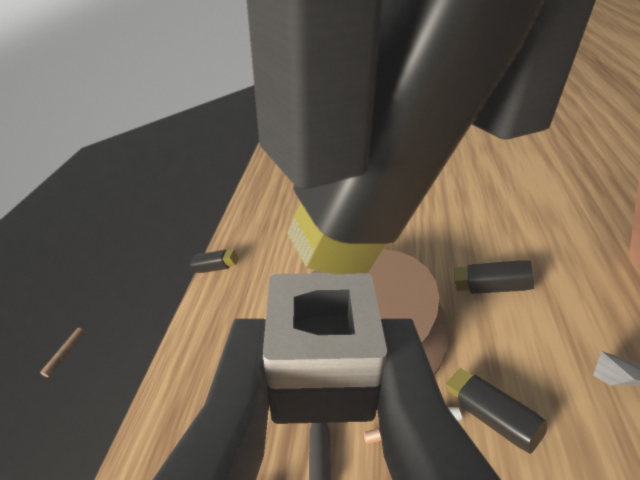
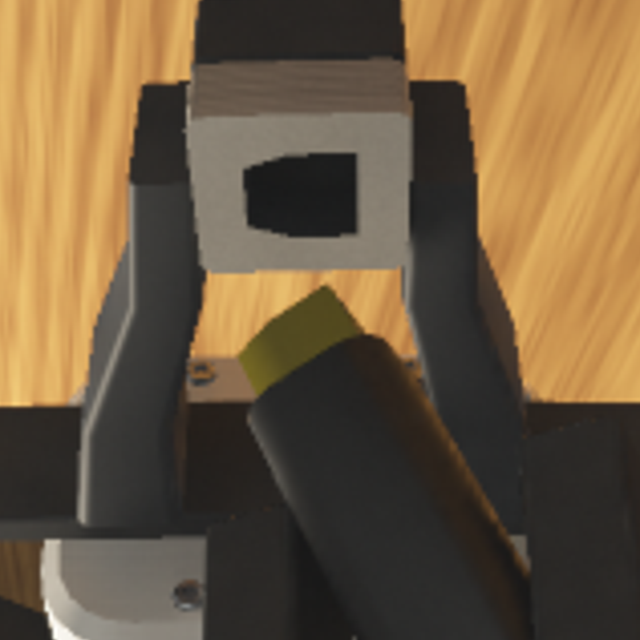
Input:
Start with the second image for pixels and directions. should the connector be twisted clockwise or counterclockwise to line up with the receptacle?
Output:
clockwise
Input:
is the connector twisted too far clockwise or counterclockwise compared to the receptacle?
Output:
counterclockwise
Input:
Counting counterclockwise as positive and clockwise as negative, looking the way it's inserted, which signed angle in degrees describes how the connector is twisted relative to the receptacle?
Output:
24°
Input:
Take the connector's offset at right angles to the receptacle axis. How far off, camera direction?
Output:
3.2 mm too far from the camera.
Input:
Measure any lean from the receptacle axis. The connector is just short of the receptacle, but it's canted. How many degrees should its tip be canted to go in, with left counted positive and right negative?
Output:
-22°
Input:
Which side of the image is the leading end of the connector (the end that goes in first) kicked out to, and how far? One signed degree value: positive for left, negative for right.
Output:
22°
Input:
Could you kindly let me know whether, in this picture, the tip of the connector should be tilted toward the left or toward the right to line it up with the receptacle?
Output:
The tip should be tilted toward the right.
